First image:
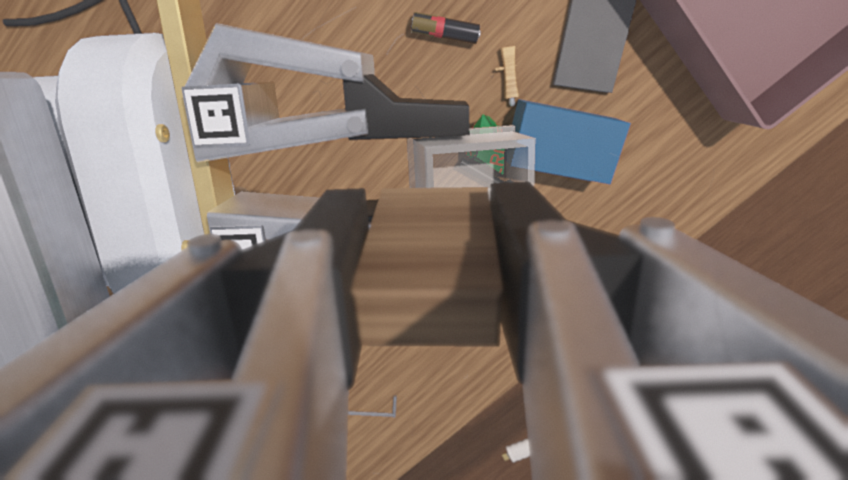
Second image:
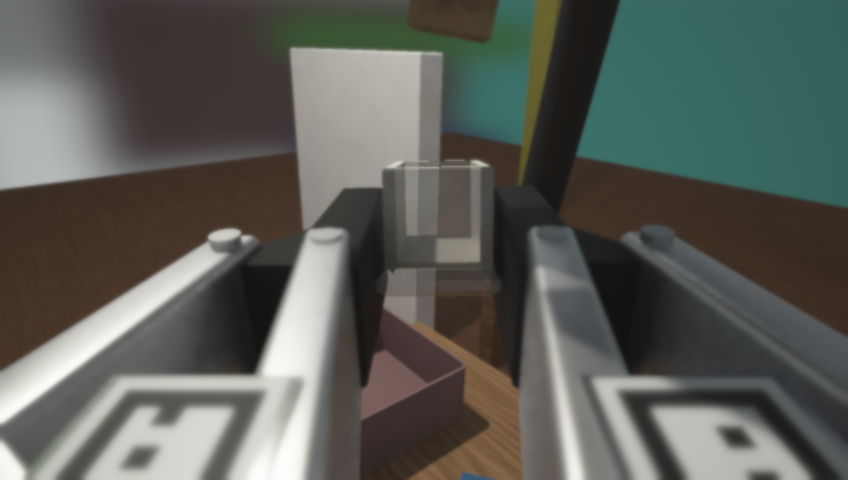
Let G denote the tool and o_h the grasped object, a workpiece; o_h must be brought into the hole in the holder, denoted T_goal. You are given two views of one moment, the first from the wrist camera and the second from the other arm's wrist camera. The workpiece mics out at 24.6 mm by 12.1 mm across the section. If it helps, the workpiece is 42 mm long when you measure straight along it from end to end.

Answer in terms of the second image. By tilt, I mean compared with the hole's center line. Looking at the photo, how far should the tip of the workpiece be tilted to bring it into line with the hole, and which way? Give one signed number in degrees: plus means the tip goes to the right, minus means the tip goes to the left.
11.3°

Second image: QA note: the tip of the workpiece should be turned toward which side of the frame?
Right
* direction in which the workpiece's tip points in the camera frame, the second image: [-0.17, 0.88, 0.43]
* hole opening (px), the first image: [481, 177]
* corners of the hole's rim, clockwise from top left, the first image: [432, 154], [528, 146], [527, 199], [434, 208]
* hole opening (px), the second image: [437, 163]

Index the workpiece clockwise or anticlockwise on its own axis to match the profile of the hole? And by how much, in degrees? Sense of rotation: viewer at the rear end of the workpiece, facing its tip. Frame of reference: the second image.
0.4 degrees clockwise
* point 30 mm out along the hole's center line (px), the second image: [436, 11]
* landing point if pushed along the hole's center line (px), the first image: [418, 189]
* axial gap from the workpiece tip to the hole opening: 22 mm
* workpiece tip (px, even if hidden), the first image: [435, 209]
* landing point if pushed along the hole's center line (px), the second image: [448, 167]

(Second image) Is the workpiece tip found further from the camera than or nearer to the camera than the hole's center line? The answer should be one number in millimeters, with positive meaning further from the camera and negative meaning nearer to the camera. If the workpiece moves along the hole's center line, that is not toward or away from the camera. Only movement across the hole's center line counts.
-18
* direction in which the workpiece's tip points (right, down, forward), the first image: [0.05, -0.50, 0.86]

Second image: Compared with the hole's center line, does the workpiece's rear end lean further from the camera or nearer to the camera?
nearer

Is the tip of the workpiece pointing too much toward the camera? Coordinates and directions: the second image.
No

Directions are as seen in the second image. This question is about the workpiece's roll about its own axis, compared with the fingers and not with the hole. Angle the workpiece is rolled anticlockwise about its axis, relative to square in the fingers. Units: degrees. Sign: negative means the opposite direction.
+0.2
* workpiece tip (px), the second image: [447, 32]

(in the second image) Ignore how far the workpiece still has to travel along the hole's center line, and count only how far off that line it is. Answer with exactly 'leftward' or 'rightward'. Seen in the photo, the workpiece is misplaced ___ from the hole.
rightward

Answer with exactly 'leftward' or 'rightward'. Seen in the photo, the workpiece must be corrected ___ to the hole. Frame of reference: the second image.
leftward
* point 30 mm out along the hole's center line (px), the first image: [520, 202]
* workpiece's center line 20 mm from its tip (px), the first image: [432, 252]
